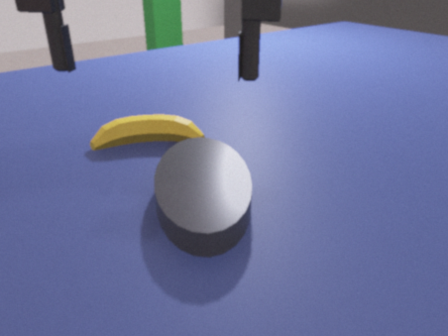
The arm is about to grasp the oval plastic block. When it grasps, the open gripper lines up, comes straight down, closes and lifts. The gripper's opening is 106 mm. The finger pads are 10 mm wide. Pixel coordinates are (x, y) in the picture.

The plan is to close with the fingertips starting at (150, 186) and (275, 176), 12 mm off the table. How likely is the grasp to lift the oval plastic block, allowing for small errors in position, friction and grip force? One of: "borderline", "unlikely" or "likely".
likely
